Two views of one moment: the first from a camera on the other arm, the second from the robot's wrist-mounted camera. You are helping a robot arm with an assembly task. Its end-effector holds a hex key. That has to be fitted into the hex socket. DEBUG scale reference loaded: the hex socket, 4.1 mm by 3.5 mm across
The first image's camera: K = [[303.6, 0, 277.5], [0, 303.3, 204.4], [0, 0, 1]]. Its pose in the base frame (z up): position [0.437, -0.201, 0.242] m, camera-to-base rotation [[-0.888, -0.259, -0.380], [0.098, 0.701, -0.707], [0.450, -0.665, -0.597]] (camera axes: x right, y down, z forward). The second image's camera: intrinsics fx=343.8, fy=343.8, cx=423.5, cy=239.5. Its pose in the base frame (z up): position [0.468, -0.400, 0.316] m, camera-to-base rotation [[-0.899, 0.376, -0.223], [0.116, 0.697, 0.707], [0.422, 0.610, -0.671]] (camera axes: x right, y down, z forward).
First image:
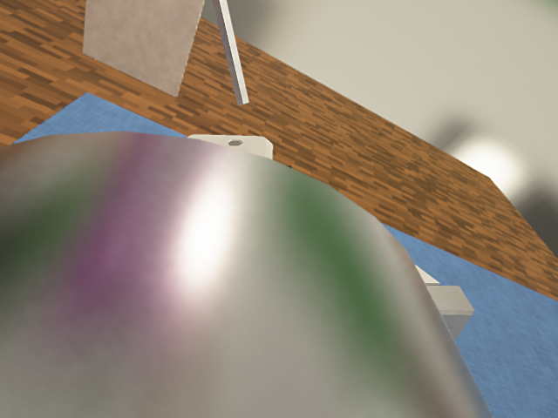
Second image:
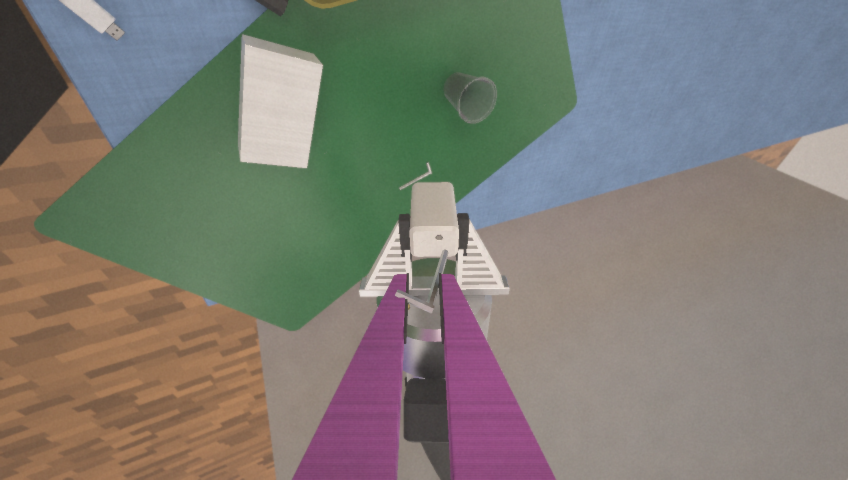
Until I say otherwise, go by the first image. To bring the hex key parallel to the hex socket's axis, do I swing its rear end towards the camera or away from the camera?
towards

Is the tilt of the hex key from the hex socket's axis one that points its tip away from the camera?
no

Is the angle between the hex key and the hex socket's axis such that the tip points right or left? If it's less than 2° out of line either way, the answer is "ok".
right

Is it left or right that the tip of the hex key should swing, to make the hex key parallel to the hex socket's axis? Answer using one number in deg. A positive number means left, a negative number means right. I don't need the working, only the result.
11

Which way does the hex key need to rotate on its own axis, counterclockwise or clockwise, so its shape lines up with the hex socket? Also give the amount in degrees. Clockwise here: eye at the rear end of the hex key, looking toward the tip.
Unclear from this view: probably between 12° counterclockwise and 47° counterclockwise. I'd look again from closer, or from another side.

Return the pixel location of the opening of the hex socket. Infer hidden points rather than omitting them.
(234, 142)

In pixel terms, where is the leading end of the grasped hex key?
(243, 103)

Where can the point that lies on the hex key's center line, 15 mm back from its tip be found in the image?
(227, 36)

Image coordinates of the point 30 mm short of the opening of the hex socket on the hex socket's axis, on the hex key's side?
(227, 15)

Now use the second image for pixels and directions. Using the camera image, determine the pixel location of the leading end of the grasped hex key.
(445, 251)

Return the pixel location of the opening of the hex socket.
(439, 237)

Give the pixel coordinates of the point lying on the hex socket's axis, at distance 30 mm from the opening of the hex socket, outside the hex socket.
(441, 278)

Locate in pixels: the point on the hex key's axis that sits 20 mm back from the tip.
(438, 276)

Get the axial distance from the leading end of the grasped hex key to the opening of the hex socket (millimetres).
11.0

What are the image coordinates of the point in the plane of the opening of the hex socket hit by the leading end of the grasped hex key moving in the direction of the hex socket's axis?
(444, 238)

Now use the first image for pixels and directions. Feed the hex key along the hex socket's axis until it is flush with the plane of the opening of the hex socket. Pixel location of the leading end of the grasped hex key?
(244, 143)
